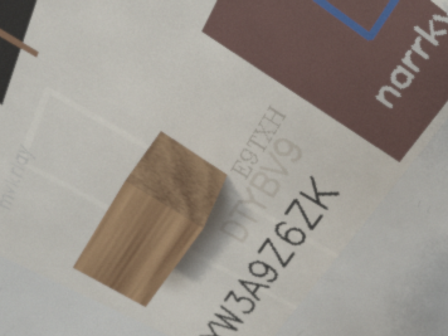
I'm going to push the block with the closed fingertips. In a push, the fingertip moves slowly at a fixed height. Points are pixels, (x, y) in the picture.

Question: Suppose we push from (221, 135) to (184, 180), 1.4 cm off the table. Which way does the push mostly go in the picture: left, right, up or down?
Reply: down

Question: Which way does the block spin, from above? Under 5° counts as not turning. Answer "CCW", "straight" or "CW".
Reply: straight
